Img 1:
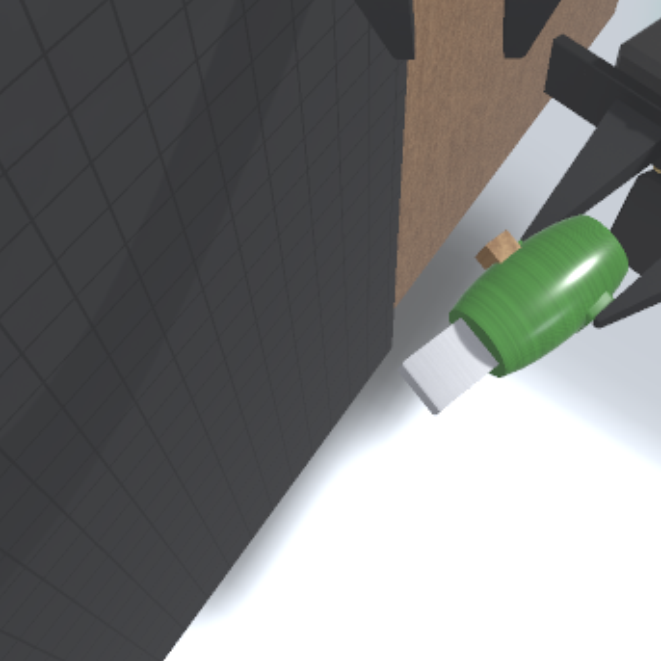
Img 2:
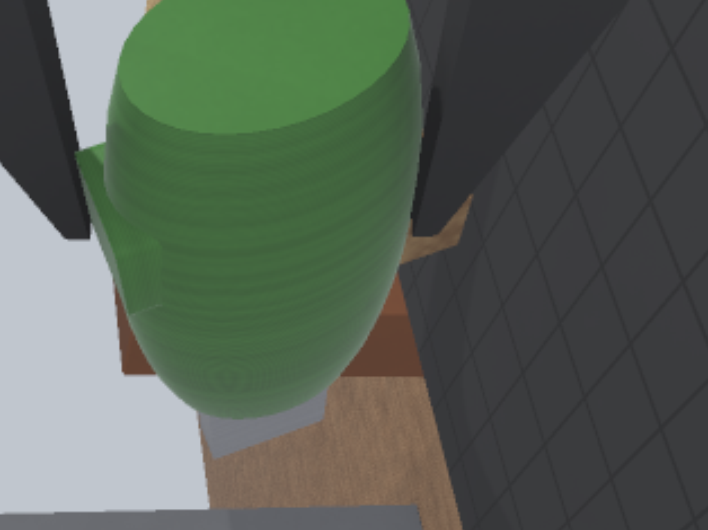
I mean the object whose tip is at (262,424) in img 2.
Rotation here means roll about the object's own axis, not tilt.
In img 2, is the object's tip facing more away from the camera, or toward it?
away
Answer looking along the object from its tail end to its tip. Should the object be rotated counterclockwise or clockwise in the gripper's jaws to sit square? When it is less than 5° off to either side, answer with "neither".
clockwise
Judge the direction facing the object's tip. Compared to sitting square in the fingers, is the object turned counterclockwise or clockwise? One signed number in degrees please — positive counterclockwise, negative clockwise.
-21
